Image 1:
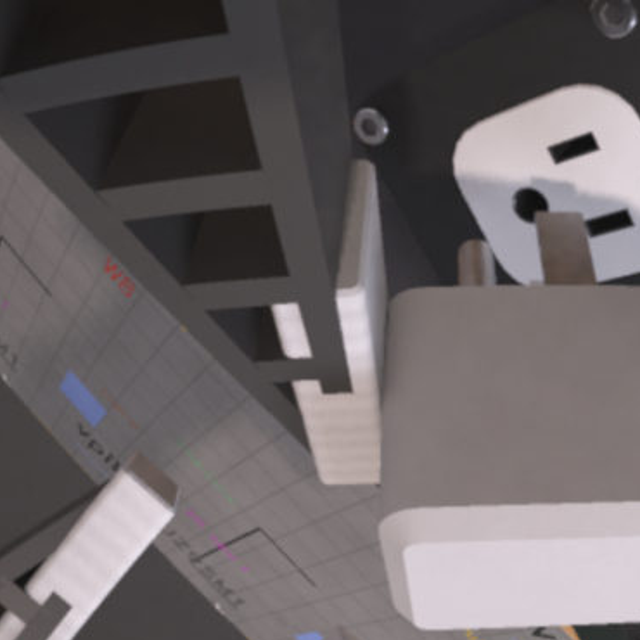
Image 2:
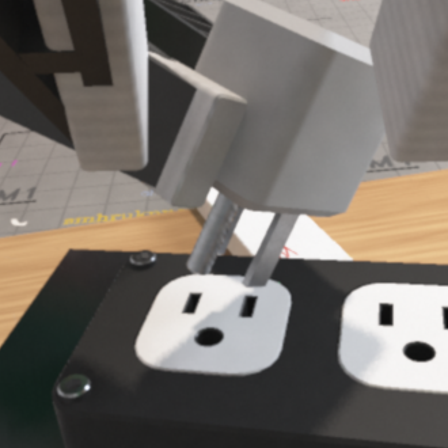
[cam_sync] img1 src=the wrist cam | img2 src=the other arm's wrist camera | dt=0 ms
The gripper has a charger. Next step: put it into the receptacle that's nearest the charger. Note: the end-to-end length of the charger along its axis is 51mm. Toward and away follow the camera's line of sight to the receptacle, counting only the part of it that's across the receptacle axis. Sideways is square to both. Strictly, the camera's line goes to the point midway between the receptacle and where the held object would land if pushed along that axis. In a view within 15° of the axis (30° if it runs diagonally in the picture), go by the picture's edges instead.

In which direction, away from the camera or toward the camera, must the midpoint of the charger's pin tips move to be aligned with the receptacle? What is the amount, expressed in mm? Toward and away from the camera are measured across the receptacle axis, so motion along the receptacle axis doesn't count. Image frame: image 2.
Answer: away, 2.8 mm
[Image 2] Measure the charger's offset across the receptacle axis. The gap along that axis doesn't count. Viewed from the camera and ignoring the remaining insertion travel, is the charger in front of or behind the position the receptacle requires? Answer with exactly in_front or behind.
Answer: in_front
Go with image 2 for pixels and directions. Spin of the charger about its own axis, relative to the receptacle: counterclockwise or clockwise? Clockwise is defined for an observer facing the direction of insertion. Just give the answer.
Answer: clockwise
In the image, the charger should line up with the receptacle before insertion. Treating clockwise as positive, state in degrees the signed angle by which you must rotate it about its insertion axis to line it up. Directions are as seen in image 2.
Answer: -33°
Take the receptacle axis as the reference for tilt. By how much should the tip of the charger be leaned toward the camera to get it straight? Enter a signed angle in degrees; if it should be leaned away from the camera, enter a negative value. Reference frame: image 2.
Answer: -11°
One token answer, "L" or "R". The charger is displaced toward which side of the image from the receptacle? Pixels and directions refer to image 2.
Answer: R
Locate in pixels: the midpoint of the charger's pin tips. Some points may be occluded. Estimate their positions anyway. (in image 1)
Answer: (517, 249)
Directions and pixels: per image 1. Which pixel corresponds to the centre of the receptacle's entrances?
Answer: (562, 195)
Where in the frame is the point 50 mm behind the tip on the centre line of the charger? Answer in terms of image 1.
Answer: (552, 578)
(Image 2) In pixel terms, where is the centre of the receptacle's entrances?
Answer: (215, 319)
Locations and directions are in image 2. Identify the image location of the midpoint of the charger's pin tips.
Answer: (215, 270)
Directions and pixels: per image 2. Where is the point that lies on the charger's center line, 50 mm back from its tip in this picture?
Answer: (323, 35)
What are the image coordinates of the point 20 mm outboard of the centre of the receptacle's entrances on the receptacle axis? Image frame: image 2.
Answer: (205, 240)
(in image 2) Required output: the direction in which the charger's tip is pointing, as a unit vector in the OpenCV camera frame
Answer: [-0.39, 0.88, 0.27]
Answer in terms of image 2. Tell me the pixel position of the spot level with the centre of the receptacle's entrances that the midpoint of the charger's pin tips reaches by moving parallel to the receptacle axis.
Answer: (222, 326)
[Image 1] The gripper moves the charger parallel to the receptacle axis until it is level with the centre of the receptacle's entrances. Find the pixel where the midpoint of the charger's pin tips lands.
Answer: (555, 211)
